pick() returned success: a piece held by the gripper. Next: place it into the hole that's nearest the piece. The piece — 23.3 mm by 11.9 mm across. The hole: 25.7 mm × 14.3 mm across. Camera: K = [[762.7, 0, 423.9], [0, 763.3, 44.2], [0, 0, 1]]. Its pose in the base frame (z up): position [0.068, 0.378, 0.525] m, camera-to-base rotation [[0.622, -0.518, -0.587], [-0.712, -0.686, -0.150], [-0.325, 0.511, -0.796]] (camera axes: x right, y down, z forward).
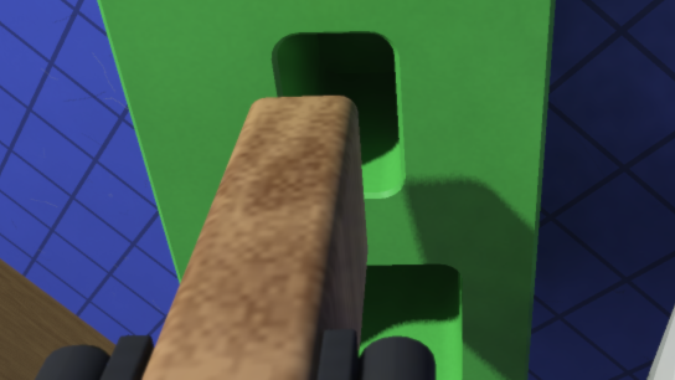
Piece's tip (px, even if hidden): (312, 179)
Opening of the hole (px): (342, 121)
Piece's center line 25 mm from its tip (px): (277, 347)
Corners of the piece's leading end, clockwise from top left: (261, 102), (347, 99), (359, 249), (281, 252)
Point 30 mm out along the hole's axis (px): (313, 317)
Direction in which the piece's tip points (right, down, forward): [-0.01, -0.42, 0.91]
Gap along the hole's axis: 11 mm
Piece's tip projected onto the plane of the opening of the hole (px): (322, 122)
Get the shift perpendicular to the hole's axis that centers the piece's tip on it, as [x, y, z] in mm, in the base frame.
[1.7, -1.6, -0.8]
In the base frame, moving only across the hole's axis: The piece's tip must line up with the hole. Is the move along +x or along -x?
+x
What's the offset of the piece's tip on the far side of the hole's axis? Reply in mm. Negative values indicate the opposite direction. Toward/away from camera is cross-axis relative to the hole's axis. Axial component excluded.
1
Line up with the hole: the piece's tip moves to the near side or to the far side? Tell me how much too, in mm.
Near side, 1 mm
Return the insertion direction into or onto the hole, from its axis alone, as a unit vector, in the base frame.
[-0.22, 0.24, -0.95]
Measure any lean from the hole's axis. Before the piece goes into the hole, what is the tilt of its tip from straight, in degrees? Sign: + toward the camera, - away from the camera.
-7°
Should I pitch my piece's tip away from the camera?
No.
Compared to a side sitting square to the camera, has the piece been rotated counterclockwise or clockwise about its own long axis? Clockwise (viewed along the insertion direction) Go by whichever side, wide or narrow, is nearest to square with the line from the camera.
Counterclockwise
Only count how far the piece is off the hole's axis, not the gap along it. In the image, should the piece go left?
No
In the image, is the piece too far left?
Yes
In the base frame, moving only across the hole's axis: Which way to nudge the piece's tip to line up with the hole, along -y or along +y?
-y
